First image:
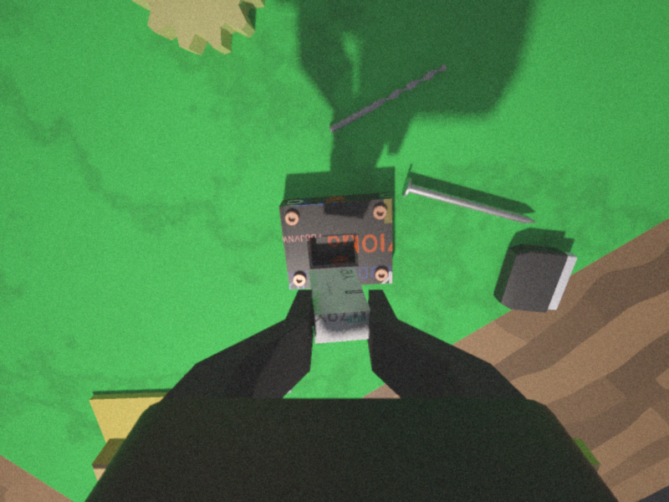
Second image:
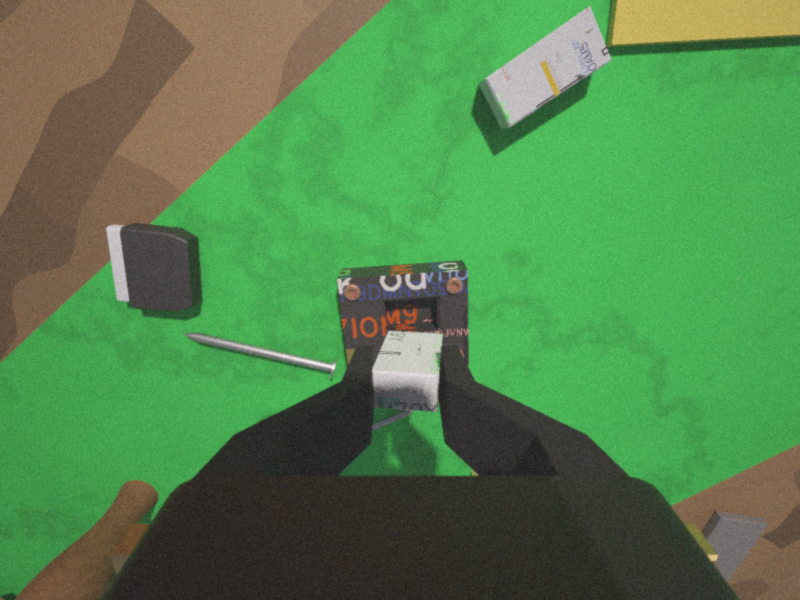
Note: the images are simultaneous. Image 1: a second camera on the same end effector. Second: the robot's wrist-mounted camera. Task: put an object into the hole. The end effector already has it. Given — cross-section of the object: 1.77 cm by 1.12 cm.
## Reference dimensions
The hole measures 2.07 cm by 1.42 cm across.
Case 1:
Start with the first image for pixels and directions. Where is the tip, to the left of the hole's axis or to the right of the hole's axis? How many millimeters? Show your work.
Tip at (331, 281), hole at (332, 251)
Gap along the axis ≈ 27.7 mm
Pushed straight in, it lands at (332, 254)
Its miss has a component of 0.9 px to the left
Scale that way ≈ 2.13 px/mm
Offset = 0.9 / 2.13 = 0.4 mm
Final answer: left, 0.4 mm
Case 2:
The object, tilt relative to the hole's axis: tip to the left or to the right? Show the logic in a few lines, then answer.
Tip at (331, 281)
20 mm back along its center line: (338, 310)
If it were straight, that would be at (331, 307)
The difference has a component of 7.7 px to the right
At about 2.92 px/mm, that's 7.7 / 2.92 = 2.6 mm
Its back end leans asin(2.6 / 20) = 7° that way, so its tip points to the left
Final answer: left
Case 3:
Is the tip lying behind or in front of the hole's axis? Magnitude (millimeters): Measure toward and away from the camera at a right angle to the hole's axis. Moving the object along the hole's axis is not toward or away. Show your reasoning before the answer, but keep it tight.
The first image: tip at (331, 281), hole at (332, 251)
The second image: tip at (415, 347), hole at (411, 318)
Let g be the gap along the axis, d the offset away from the first image's camera, and s the offset to the right in the first image
s ≈ -0.4 mm
In the first image it looks 11.7 mm out along the axis: 0.37 g + 0.93 d = 11.7
In the second image it looks 9.8 mm out along the axis: 0.41 g - 0.91 d - 0.08 s = 9.8
Solving: g = 27.5 mm, d = 1.6 mm
Final answer: behind, 1.6 mm
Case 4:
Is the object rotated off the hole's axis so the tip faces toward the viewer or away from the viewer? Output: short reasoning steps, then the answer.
If it were straight, the object would be seen about 26° from end-on
It's seen about 31° from end-on
Its back end leans 31 - 26 = 5° away from the viewer, so its tip points toward the viewer
Final answer: toward
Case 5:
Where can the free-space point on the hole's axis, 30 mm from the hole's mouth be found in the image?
(332, 279)
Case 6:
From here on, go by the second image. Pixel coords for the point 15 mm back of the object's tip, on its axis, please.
(410, 367)
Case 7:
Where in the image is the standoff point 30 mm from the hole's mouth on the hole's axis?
(414, 355)
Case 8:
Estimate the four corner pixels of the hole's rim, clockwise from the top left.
(384, 303), (436, 299), (438, 332), (387, 335)
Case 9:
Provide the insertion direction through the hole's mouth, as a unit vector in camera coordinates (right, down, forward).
[0.00, -0.37, 0.93]
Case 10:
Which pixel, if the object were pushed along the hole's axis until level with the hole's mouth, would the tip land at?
(412, 314)
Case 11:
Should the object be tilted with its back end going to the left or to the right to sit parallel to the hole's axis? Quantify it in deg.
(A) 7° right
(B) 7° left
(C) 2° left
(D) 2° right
A
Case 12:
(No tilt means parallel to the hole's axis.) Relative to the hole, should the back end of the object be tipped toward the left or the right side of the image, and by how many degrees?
Toward the right side, 7 degrees
